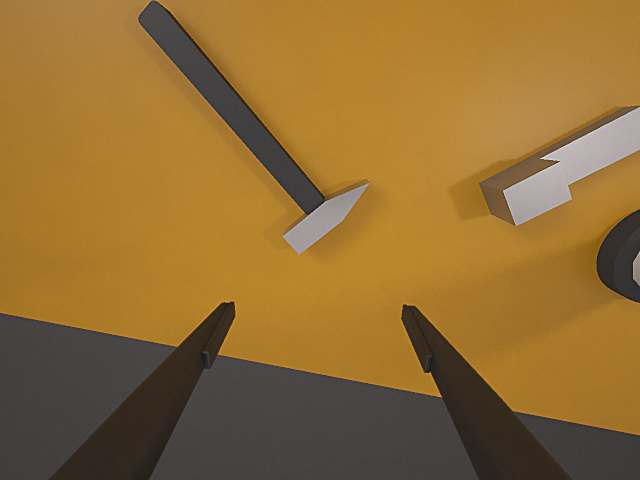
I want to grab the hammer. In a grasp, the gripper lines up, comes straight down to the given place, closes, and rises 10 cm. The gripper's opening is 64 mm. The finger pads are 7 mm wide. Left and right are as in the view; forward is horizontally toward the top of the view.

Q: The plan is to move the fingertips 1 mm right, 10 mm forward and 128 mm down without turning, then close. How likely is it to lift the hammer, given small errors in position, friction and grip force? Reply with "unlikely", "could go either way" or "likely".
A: unlikely

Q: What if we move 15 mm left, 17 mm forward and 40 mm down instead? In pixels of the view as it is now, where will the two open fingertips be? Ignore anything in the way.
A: (223, 233) and (353, 235)

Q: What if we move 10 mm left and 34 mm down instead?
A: (233, 270) and (363, 272)
